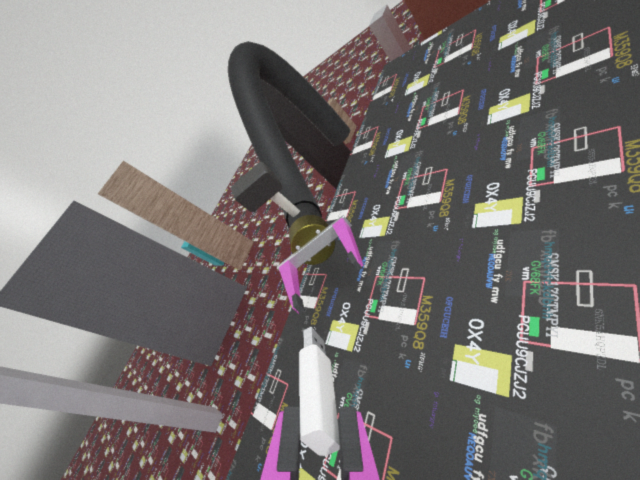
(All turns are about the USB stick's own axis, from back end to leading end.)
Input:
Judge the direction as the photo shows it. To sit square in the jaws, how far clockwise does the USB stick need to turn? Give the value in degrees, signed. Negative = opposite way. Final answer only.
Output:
31.5

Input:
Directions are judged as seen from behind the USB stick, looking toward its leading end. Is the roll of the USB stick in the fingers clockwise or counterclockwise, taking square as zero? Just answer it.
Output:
Counterclockwise

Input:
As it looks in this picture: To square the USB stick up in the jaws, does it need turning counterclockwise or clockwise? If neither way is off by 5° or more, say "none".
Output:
Clockwise
